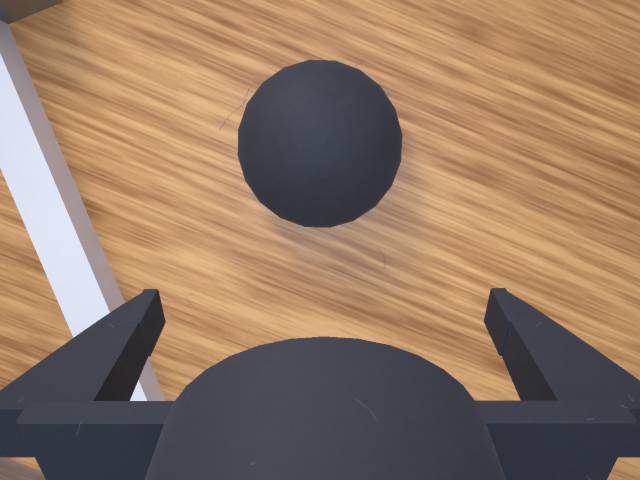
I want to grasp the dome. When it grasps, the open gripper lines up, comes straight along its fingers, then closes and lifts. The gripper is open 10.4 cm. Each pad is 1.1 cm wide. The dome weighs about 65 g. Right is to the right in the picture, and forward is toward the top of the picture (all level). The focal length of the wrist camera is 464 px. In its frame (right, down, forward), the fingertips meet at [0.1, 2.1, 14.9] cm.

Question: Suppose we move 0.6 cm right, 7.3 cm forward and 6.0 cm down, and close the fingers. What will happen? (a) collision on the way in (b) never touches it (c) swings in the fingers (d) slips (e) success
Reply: e
